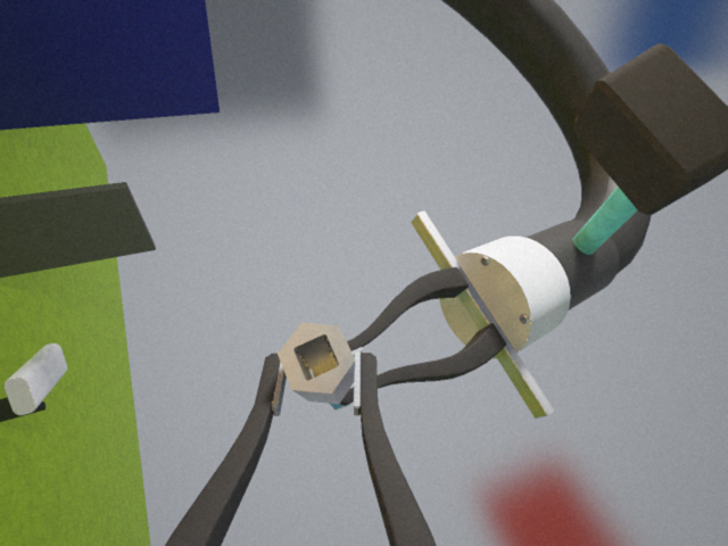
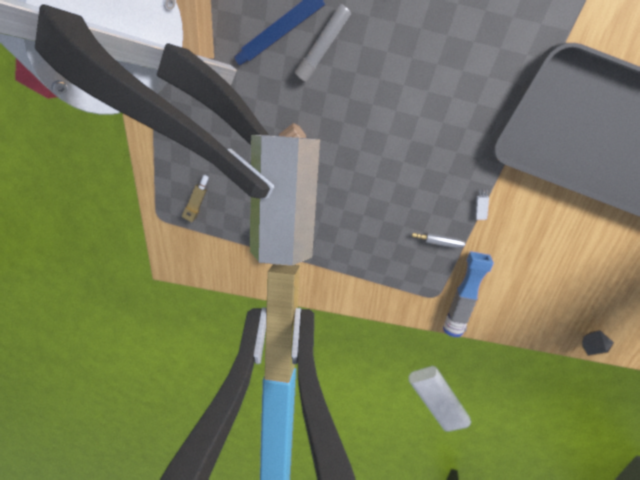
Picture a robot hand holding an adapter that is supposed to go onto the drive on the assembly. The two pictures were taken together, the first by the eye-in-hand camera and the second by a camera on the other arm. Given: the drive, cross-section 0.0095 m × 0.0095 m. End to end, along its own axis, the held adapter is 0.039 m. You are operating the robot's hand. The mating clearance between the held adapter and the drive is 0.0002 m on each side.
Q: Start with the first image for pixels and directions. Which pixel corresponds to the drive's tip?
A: (326, 374)
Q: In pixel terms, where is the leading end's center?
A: (327, 376)
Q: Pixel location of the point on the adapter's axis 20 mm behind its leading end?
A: (322, 367)
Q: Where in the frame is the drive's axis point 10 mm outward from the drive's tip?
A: (324, 370)
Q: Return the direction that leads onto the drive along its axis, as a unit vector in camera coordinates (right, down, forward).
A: [-0.01, 0.37, 0.93]
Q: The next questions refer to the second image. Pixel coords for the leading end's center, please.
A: (280, 255)
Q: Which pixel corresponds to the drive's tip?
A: (284, 268)
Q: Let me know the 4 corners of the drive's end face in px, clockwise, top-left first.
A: (274, 262), (300, 265), (295, 275), (266, 271)
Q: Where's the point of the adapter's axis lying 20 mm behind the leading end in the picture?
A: (283, 196)
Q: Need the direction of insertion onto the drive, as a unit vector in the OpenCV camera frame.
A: [-0.07, 0.96, 0.28]
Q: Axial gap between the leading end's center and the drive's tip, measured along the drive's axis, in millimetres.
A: 4.7 mm
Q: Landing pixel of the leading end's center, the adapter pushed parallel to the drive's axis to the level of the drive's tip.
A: (280, 268)
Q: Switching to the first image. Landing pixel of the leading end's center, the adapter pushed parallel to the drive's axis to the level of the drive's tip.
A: (328, 378)
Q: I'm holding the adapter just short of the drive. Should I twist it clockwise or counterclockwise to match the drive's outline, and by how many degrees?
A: Clockwise, 4 degrees.
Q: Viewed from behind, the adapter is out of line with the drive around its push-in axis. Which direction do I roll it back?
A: Clockwise
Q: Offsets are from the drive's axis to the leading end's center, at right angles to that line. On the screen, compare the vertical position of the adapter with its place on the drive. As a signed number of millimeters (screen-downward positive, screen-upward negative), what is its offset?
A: +1.2 mm
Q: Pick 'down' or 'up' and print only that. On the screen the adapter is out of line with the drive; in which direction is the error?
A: down
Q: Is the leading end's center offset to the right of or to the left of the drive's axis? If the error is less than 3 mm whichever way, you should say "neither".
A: neither
